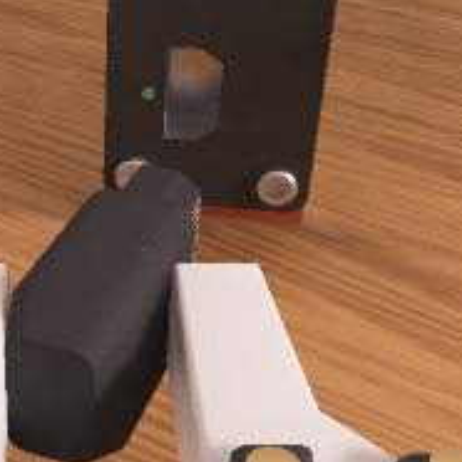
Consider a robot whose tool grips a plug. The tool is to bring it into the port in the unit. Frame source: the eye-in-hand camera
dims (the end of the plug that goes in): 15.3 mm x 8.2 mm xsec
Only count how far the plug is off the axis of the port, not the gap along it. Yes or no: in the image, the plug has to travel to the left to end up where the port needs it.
No
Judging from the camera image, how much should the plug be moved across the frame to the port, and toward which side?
0.7 mm toward the right
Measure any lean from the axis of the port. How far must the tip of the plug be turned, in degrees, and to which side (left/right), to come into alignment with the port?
13 degrees, left
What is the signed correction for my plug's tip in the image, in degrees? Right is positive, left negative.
-13°
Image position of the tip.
(169, 220)
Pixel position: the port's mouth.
(192, 95)
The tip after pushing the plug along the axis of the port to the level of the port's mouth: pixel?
(188, 92)
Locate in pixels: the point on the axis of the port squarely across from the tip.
(174, 224)
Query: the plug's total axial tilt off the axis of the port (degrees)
13
